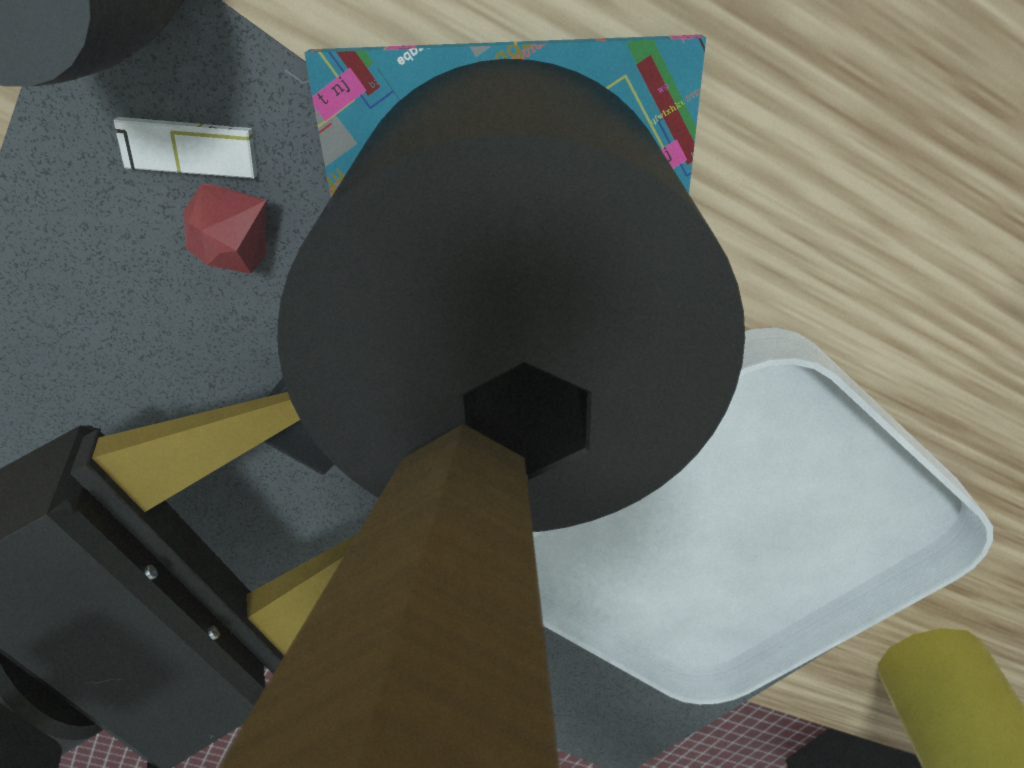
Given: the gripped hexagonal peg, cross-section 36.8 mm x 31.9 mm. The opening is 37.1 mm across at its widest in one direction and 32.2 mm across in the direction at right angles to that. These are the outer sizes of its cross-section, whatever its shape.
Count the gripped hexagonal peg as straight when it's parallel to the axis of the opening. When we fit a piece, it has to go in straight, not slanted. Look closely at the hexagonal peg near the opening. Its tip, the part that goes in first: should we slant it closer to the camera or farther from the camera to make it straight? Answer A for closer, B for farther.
A
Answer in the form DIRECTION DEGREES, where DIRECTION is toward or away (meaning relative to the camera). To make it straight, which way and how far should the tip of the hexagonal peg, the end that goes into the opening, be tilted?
toward 26
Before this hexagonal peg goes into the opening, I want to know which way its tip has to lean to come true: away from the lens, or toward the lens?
Toward the lens
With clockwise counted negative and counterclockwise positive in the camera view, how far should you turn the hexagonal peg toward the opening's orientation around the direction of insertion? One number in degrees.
+2°
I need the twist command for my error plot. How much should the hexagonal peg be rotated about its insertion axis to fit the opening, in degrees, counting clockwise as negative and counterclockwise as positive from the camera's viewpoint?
2°
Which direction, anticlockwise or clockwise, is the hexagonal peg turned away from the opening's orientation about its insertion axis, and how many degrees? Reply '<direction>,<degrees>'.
clockwise,2
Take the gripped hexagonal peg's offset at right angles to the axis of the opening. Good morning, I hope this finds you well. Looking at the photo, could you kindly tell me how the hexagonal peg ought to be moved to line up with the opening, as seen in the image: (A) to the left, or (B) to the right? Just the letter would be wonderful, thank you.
B
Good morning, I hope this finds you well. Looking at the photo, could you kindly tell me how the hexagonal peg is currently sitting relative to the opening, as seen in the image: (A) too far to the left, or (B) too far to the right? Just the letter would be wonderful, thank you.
A
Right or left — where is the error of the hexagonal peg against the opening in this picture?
Left
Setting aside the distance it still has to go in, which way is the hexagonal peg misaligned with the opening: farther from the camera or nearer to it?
Farther
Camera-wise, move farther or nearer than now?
Nearer
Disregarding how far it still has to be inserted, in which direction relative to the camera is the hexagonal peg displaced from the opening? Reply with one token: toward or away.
away
